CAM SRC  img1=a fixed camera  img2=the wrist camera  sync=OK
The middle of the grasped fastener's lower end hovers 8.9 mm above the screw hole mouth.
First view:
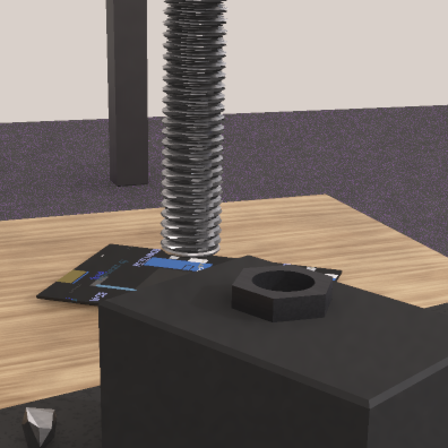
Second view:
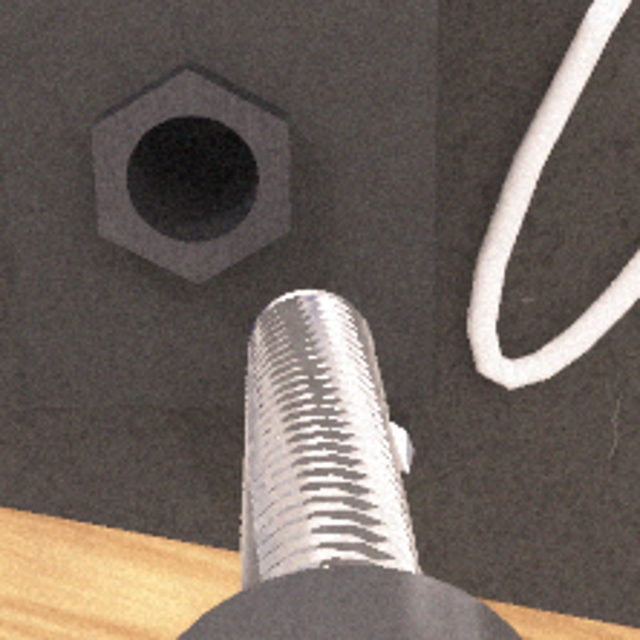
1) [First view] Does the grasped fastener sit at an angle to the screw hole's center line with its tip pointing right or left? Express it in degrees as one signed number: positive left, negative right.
1
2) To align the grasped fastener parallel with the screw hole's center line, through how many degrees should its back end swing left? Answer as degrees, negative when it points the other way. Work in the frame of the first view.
1
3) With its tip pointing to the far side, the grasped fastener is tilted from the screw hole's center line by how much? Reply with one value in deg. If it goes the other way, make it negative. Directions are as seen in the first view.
1
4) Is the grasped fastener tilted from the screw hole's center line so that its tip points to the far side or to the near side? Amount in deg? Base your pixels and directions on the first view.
Far side, 1°
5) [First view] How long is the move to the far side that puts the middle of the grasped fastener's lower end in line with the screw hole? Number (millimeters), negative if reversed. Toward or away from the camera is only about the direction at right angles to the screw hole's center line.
-4
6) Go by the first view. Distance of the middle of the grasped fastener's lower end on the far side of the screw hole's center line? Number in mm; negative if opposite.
4
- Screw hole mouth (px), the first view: (283, 280)
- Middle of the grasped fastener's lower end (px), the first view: (190, 249)
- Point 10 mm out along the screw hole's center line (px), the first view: (284, 251)
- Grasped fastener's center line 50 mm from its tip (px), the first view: (193, 95)
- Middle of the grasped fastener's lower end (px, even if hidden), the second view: (309, 344)
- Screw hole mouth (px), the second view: (192, 180)
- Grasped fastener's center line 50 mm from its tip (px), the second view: (323, 492)
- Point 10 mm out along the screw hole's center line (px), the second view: (189, 198)
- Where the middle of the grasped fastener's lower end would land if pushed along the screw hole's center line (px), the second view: (308, 323)
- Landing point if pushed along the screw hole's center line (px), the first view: (190, 274)
